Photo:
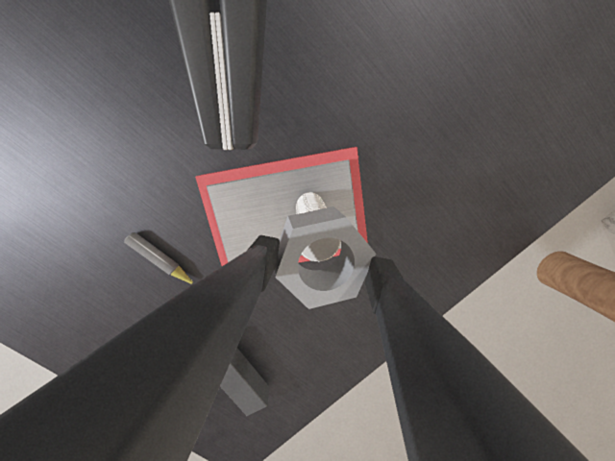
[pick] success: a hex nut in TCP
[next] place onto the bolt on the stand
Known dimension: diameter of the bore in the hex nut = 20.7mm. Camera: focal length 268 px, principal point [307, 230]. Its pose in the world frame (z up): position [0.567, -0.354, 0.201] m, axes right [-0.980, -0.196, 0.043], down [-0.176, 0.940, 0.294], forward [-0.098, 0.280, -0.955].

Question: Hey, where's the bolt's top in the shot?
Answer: [319, 241]
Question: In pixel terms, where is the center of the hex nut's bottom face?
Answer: [317, 247]
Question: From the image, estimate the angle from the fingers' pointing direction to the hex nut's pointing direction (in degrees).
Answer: 14
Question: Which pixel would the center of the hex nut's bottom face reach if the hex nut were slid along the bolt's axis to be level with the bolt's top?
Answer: [315, 242]
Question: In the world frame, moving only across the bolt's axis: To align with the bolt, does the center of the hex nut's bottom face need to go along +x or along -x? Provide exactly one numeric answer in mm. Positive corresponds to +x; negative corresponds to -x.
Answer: -1.4
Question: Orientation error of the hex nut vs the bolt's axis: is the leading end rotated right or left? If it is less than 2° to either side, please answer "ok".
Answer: left
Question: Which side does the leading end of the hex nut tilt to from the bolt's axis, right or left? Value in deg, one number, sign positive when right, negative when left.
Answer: -7
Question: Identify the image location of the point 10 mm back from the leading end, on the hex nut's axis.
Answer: [322, 257]
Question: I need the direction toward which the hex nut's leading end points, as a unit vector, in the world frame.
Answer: [0.13, 0.01, -0.99]
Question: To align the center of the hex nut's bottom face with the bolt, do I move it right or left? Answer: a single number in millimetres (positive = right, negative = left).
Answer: 1.5
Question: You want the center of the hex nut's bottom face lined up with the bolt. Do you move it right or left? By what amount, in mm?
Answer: 1.5 mm right
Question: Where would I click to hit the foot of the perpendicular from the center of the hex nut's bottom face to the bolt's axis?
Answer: [320, 247]
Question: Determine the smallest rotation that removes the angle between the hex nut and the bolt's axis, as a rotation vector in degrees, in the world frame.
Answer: [0, 7, 0]
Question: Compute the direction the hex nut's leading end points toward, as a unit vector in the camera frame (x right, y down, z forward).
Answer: [-0.17, -0.31, 0.94]
